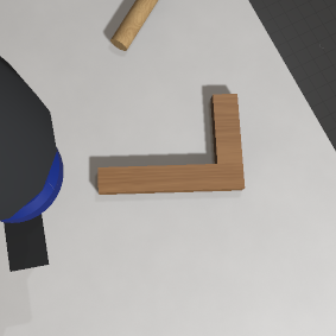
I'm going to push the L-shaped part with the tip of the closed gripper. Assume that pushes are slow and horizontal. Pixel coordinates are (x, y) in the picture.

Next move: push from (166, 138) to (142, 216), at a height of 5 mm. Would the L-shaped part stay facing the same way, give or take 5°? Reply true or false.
false
